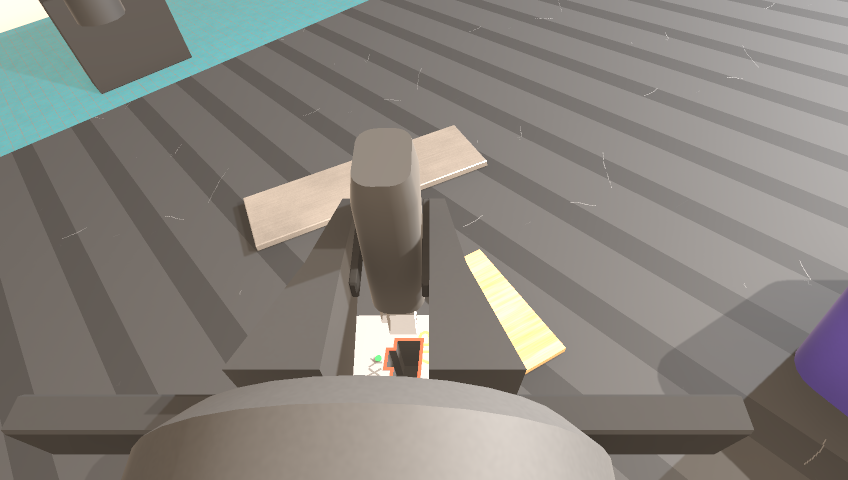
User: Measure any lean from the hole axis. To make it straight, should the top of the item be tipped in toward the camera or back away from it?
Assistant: It should be tipped 6 degrees back away from the camera.
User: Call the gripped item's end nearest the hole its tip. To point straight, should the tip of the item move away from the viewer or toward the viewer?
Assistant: toward
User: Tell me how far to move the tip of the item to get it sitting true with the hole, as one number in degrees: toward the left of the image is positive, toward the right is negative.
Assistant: -3°
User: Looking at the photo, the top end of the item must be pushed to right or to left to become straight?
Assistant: left
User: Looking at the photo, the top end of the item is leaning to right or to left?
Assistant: right
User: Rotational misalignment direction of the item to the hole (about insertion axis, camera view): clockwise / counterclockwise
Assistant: counterclockwise
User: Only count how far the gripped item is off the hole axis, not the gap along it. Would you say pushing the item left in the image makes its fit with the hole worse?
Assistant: No
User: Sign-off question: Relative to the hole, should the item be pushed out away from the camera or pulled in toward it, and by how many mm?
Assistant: Out away from the camera, 1.7 mm
